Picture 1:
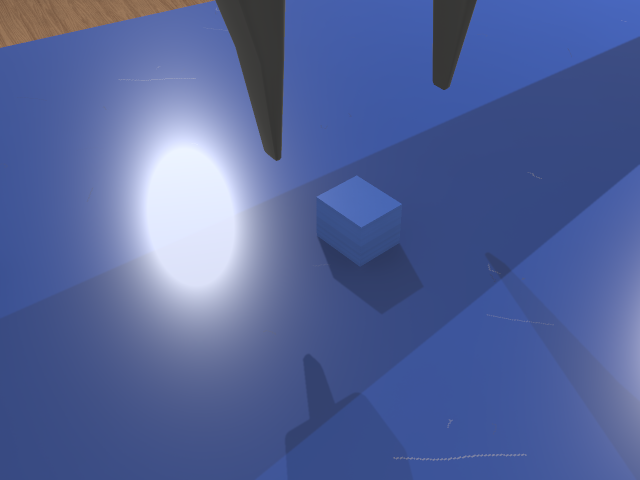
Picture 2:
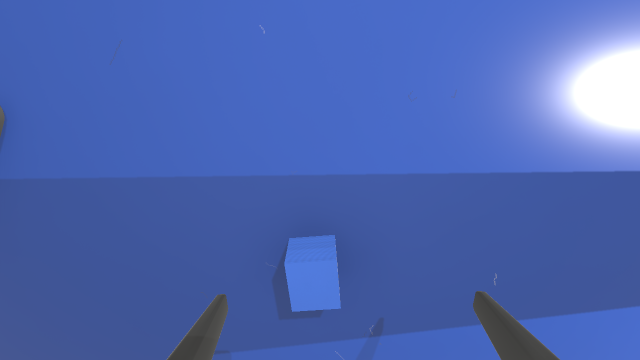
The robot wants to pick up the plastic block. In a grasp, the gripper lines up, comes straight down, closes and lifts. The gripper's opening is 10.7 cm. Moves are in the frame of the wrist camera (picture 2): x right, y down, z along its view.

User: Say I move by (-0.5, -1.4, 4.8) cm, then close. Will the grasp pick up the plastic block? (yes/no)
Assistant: yes

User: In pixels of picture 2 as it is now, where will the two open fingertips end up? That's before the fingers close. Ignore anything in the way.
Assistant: (244, 245) and (423, 243)

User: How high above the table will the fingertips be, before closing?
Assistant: 0.8 cm

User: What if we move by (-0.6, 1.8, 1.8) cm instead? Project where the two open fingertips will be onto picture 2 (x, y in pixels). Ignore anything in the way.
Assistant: (226, 322) and (443, 320)

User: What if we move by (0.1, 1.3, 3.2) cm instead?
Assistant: (246, 301) and (444, 299)
